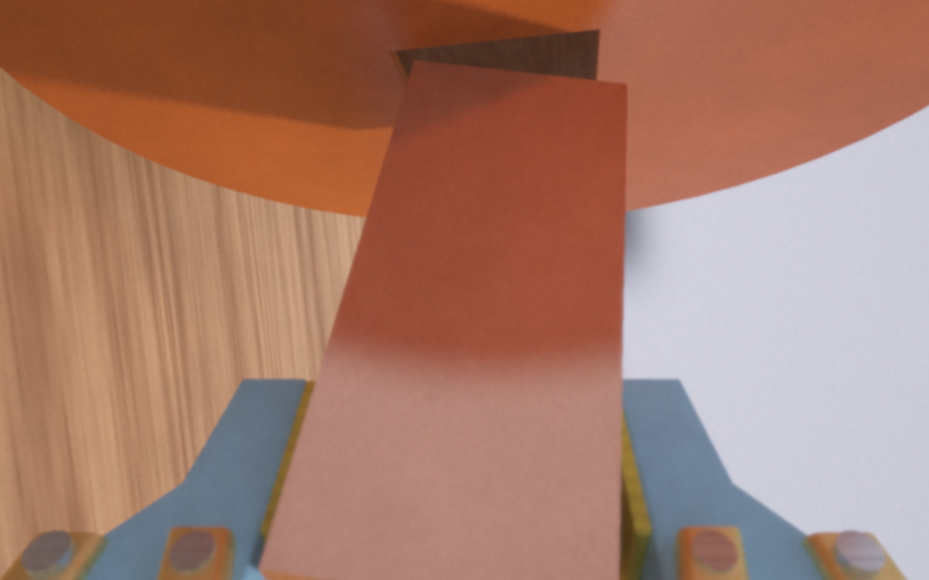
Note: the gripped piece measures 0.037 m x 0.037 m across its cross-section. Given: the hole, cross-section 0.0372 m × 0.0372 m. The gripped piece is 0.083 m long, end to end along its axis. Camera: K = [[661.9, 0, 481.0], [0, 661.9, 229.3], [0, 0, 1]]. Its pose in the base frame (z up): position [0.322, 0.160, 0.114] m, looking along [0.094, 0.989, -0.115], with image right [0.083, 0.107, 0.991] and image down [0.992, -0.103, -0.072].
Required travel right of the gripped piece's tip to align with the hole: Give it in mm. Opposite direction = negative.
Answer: -1.7

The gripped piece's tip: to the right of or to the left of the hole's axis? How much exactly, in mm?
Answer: 1.7 mm right

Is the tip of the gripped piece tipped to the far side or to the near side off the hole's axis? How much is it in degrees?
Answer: 19° to the far side

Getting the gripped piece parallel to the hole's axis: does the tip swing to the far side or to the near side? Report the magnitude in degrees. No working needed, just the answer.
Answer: 19° to the near side

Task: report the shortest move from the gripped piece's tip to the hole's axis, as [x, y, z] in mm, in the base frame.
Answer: [-0.1, -0.2, -1.7]

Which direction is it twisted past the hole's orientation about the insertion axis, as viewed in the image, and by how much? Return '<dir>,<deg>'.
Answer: clockwise,8

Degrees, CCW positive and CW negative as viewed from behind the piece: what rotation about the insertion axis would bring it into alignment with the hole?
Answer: 8°

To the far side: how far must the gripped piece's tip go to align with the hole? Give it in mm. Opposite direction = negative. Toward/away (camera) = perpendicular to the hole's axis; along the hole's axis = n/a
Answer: -0.1

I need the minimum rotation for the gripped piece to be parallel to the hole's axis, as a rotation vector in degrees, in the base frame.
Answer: [-3, -7, 20]

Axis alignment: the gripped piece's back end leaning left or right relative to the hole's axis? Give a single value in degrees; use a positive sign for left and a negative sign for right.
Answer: 9

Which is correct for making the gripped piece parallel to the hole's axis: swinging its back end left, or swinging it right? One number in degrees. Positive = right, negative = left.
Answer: 9

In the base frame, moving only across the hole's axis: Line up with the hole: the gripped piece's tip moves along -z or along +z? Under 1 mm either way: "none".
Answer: -z

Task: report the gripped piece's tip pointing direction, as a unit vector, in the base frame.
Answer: [-0.73, 0.67, 0.13]

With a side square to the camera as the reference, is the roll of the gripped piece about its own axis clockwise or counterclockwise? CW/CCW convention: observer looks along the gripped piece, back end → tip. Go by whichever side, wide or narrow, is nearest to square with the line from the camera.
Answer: counterclockwise

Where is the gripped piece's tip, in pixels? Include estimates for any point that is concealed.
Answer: [513, 142]

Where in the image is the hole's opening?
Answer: [502, 92]

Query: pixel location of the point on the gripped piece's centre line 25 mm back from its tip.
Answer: [497, 246]

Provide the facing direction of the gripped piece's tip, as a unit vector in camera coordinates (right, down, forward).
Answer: [0.14, -0.80, 0.58]

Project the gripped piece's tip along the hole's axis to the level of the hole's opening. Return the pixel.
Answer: [511, 92]

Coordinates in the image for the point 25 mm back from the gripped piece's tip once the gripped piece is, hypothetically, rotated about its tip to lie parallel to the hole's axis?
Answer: [520, 265]
